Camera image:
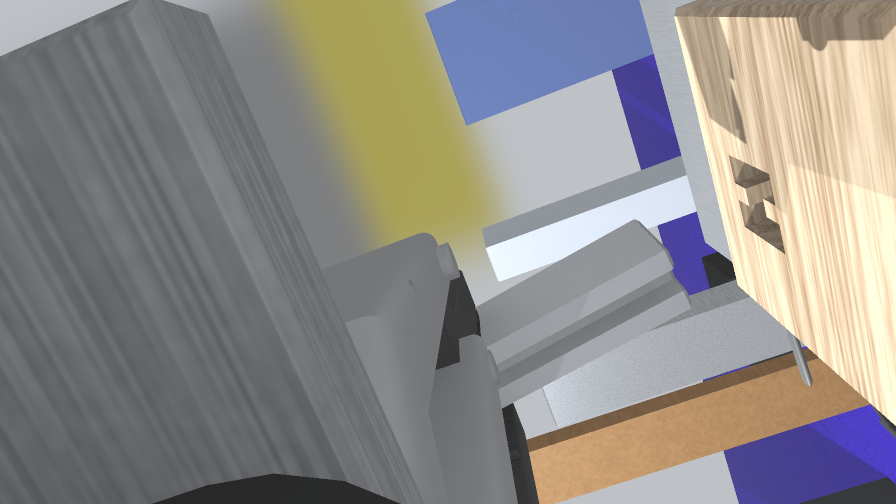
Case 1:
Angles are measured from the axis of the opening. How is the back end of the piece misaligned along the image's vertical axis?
Tilted down

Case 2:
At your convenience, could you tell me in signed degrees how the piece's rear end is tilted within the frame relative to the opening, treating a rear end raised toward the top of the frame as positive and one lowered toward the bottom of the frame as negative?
-9°

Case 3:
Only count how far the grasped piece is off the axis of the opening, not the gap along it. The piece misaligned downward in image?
Yes

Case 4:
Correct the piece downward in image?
No

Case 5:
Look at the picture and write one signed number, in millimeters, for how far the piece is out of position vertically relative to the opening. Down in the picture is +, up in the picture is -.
+4 mm

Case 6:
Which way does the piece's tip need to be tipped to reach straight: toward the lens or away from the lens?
Away from the lens, by 3°.

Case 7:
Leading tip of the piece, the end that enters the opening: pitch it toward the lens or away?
Away

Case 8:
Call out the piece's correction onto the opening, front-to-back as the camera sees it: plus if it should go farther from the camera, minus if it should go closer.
-1 mm

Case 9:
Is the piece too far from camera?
Yes
